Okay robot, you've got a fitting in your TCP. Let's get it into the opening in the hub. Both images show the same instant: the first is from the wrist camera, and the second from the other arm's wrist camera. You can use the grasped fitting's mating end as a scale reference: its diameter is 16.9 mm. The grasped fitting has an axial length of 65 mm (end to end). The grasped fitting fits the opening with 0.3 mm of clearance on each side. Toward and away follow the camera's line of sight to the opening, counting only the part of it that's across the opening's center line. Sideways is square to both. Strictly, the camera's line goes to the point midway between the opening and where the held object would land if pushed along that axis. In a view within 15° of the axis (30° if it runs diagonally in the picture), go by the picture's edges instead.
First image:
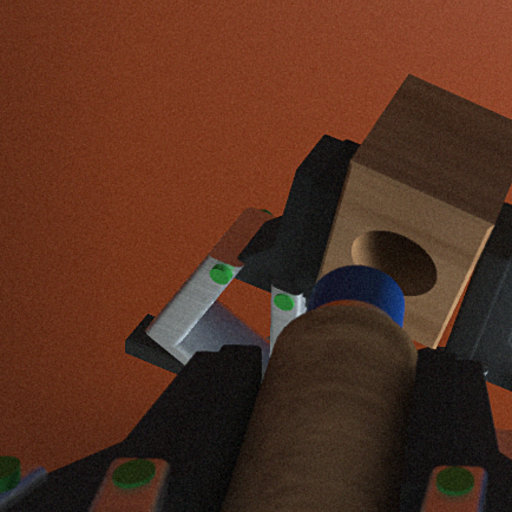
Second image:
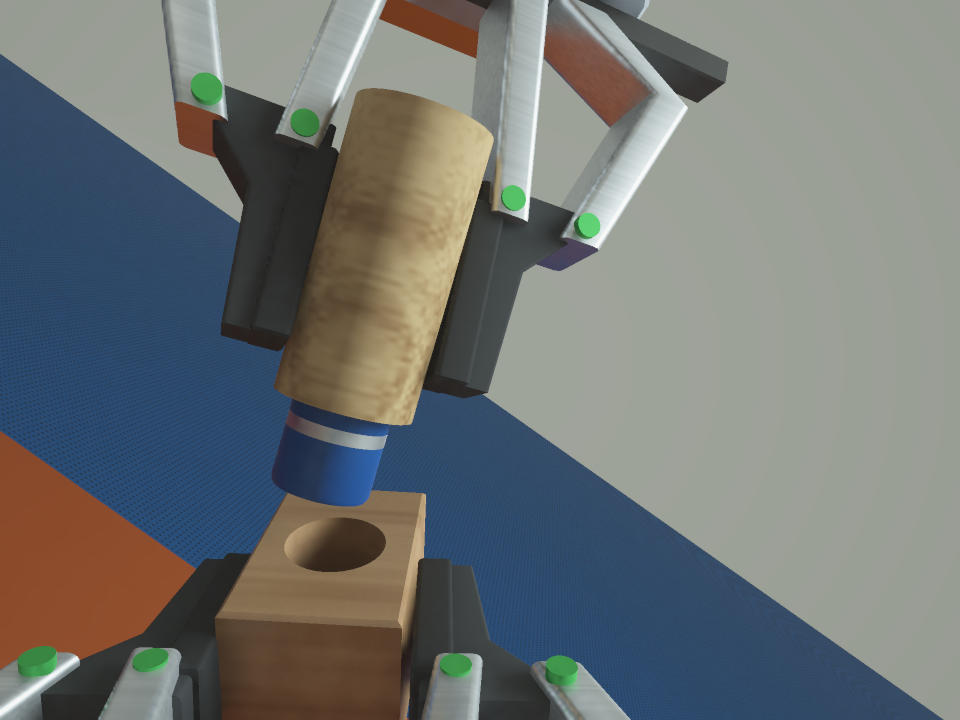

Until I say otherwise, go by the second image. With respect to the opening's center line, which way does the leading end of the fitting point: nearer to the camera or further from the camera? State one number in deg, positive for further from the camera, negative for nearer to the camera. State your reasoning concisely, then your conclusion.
If it were straight, the fitting would be seen about 62° from end-on
It's seen about 75° from end-on
Its back end leans 75 - 62 = 13° further from the camera, so its leading end points nearer to the camera
Answer: -13

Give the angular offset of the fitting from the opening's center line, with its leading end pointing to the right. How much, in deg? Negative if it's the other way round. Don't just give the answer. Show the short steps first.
Leading end at x=319, y=489
50 mm back along its center line: x=400, y=205
If it were straight, that would be at x=315, y=188
The difference has a component of 88.4 px to the right
At about 6.4 px/mm, that's 88.4 / 6.4 = 13.8 mm
Its back end leans asin(13.8 / 50) = 16° that way, so its leading end points to the left
Answer: -16
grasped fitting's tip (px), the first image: x=358, y=300
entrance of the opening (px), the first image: x=394, y=264
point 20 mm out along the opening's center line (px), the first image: x=349, y=348
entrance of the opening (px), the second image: x=335, y=543
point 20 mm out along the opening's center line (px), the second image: x=335, y=437
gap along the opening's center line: 10.4 mm
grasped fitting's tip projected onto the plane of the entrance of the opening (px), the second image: x=320, y=542
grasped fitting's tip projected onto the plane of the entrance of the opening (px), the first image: x=381, y=259
